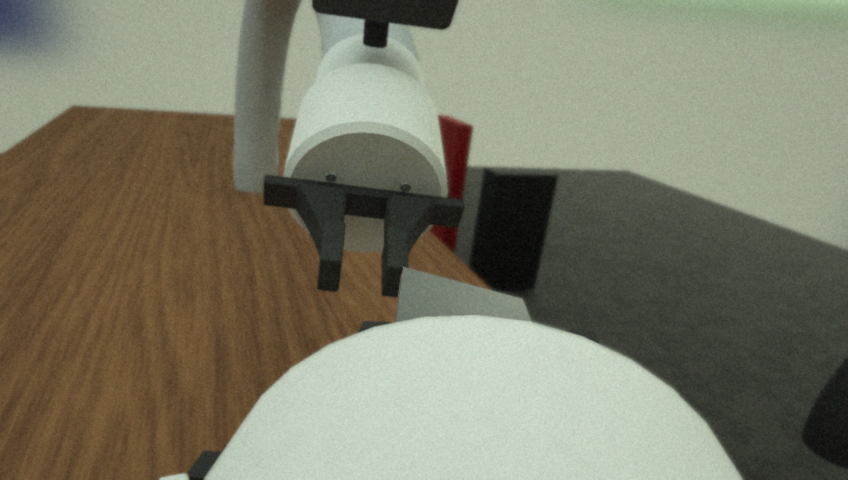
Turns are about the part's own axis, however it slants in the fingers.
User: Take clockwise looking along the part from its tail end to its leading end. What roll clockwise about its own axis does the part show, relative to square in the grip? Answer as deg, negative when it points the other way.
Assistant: 16
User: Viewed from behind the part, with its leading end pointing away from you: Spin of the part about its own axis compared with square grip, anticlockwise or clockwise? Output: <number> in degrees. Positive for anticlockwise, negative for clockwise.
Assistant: -16
